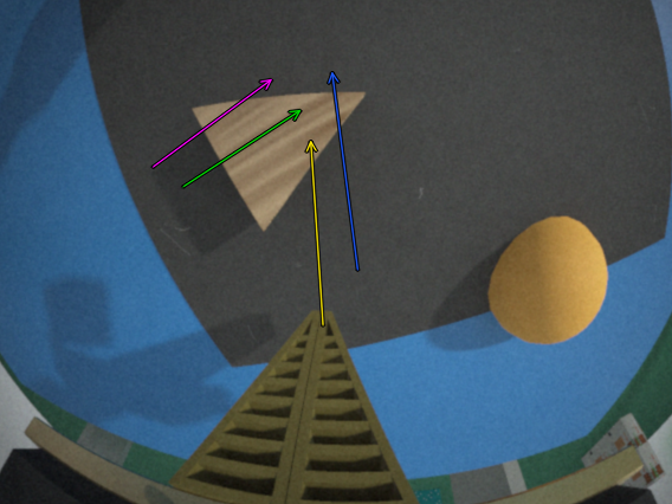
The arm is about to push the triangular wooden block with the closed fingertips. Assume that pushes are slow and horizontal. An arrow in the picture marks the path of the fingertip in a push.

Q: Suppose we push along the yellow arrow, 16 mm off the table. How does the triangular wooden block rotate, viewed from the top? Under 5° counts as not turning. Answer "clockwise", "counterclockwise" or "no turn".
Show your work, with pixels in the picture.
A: The push goes from (323, 325) to (310, 141).
In the picture, it goes mostly up.
The center of mass is at (278, 139). Projected to the push's height, it's at (272, 142).
The push's line passes right of the center of mass.
Pushing up, right of the center of mass, turns it counterclockwise.
Answer: counterclockwise
